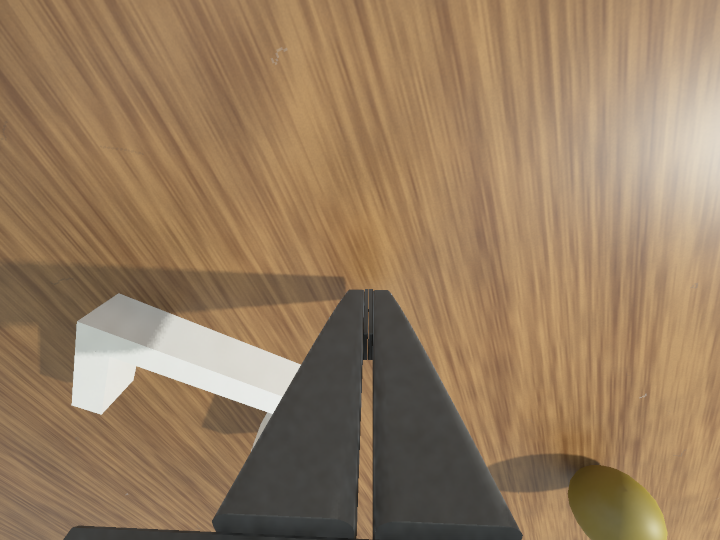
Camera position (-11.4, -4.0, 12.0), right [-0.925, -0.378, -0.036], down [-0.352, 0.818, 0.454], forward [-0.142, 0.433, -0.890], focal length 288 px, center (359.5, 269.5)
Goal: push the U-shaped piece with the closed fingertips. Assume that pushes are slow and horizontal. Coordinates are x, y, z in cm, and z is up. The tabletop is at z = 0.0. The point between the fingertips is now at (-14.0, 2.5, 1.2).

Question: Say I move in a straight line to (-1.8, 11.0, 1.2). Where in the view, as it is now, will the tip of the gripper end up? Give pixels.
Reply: (84, 347)

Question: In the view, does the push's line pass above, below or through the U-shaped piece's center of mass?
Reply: Above it

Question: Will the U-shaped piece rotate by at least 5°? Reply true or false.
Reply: true

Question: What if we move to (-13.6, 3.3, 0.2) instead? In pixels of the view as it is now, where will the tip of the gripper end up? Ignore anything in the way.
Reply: (355, 298)

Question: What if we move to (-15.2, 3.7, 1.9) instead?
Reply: (382, 337)
